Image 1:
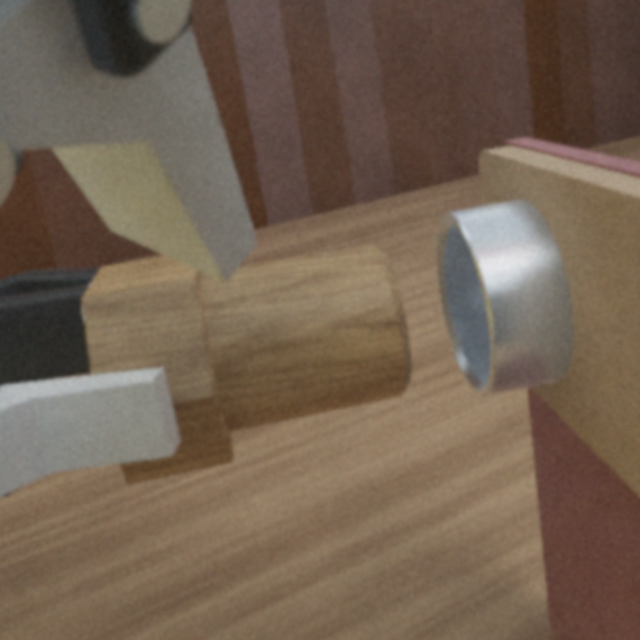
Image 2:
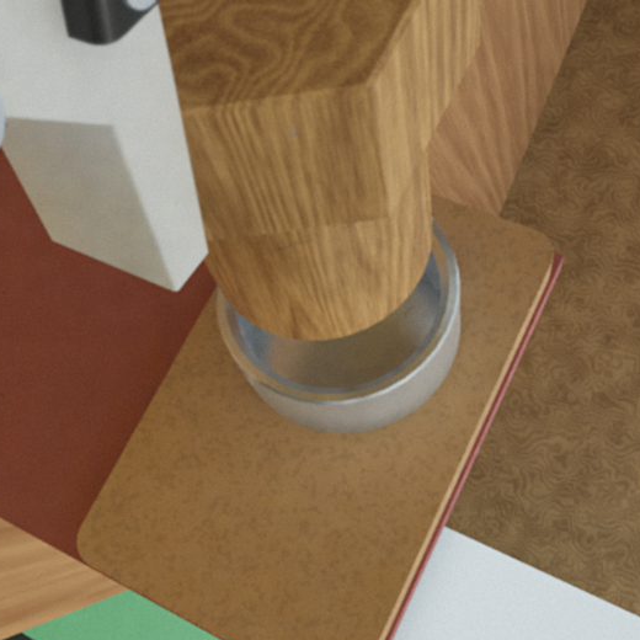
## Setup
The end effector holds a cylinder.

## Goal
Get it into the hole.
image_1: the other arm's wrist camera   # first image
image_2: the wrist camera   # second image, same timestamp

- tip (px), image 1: (394, 318)
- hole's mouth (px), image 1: (461, 305)
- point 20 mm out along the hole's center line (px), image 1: (367, 323)
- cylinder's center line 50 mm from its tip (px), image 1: (145, 366)
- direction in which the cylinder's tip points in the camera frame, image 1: [0.97, -0.18, 0.16]
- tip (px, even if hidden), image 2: (321, 243)
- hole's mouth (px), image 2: (334, 286)
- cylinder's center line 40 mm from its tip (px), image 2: (265, 56)
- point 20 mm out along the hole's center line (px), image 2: (315, 224)
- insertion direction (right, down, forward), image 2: [0.17, 0.36, 0.92]
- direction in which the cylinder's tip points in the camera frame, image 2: [0.17, 0.36, 0.92]
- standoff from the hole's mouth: 14 mm
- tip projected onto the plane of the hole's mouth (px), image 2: (334, 286)
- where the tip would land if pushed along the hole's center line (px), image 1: (461, 305)
